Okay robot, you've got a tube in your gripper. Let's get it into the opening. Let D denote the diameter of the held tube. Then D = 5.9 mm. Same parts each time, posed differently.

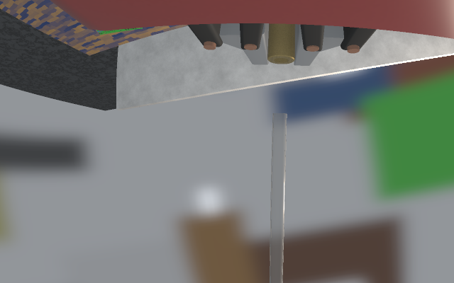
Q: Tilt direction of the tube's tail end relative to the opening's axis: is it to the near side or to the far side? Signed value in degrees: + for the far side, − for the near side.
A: 0

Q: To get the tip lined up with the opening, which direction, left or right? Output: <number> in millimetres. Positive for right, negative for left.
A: 0.0

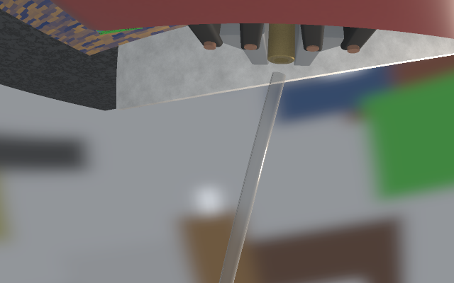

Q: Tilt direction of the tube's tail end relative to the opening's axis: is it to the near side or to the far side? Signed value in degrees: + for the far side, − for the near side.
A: -5

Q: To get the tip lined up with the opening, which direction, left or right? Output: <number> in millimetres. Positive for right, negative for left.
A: +0.7

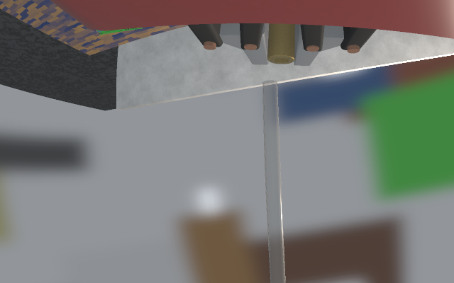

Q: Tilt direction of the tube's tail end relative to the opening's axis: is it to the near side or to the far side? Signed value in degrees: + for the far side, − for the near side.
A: -5

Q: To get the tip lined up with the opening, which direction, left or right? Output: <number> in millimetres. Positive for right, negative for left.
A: +4.3

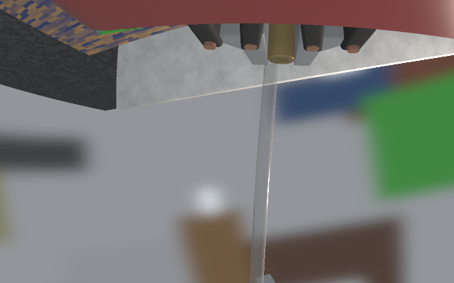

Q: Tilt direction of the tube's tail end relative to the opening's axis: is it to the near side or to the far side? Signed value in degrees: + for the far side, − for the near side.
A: -1

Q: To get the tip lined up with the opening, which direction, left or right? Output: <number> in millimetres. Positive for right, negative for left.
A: +4.2

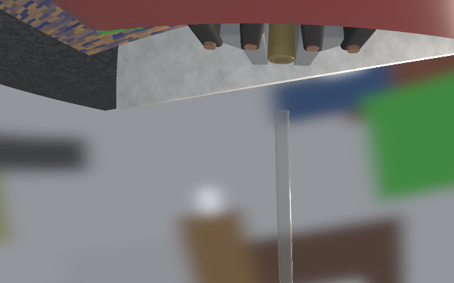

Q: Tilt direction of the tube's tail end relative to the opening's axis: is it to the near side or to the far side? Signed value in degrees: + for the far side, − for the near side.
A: 0

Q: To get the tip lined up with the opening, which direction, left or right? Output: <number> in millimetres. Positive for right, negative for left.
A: -0.8

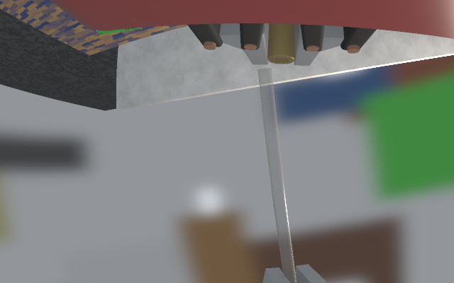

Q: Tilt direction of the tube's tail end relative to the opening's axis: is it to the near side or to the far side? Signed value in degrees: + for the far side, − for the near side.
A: +6

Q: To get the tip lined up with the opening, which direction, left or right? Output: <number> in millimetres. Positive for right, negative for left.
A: +7.0
